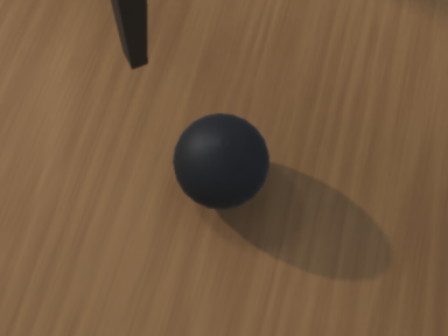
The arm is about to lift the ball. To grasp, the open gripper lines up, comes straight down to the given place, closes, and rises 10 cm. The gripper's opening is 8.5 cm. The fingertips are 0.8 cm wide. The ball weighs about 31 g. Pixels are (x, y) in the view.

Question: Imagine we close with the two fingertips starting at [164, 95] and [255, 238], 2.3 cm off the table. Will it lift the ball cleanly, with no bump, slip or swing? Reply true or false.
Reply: true
